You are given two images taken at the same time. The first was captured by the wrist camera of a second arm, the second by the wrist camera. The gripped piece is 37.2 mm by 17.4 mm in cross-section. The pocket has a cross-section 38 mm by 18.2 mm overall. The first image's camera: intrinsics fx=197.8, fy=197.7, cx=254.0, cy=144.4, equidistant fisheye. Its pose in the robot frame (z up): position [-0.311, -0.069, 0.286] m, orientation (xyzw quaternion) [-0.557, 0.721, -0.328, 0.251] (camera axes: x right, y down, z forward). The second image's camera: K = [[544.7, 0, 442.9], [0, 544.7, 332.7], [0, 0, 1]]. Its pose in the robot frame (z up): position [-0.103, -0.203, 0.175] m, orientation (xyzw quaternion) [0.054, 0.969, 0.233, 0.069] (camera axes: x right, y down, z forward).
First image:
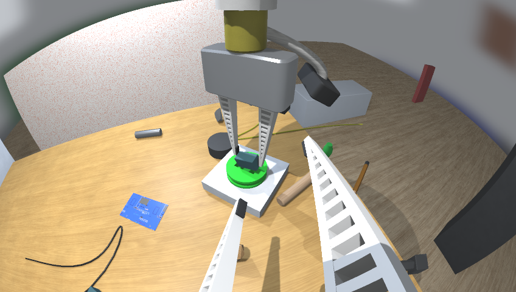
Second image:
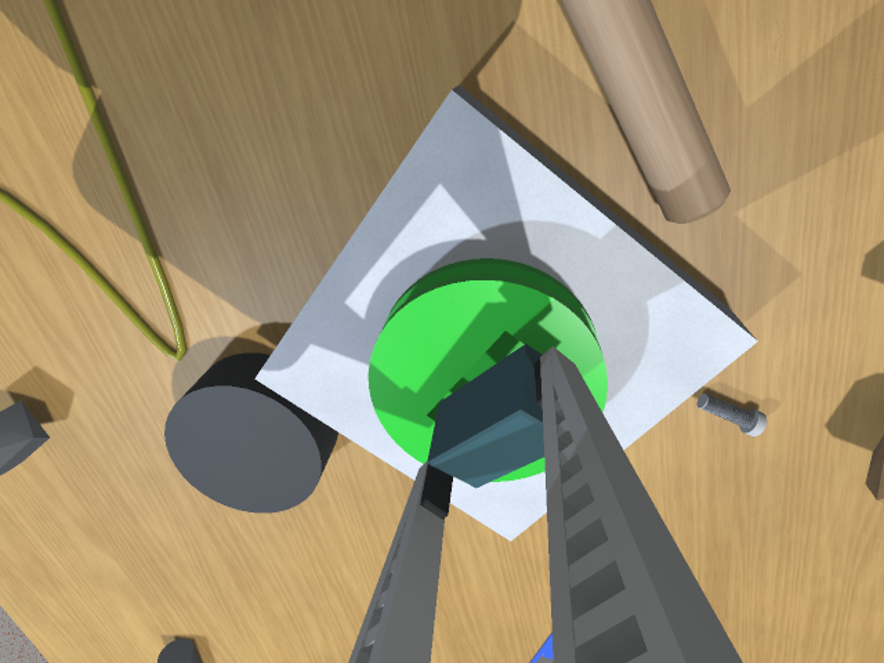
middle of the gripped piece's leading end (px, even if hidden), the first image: x=250, y=165
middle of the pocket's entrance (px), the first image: x=246, y=166
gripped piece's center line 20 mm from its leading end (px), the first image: x=245, y=156
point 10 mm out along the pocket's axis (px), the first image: x=246, y=162
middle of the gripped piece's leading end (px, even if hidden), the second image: x=503, y=387
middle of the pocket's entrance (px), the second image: x=488, y=392
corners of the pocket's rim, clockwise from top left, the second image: x=505, y=330, x=555, y=366, x=473, y=446, x=426, y=415
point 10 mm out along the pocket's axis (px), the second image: x=486, y=412
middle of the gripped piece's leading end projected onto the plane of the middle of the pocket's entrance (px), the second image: x=503, y=374
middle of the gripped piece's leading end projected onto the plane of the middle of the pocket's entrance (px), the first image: x=250, y=167
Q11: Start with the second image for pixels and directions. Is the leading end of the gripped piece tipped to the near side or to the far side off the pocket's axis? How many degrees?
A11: near side, 20°
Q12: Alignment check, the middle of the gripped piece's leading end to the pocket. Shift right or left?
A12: left
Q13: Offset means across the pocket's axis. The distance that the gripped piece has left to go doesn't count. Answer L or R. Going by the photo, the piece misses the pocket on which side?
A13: R
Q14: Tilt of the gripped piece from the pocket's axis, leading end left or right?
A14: right
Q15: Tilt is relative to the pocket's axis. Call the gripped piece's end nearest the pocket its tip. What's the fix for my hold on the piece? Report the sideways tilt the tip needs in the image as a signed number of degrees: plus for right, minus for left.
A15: -3°
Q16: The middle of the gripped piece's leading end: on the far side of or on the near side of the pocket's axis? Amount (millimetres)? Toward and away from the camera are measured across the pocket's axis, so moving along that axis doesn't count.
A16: near side, 6.2 mm
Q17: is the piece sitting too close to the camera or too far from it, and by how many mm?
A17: too close to the camera, 6.2 mm
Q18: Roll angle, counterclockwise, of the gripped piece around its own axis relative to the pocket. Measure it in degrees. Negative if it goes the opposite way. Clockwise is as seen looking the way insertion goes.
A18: -3
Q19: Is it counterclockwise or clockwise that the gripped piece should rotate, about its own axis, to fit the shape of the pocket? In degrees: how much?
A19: counterclockwise, 3°
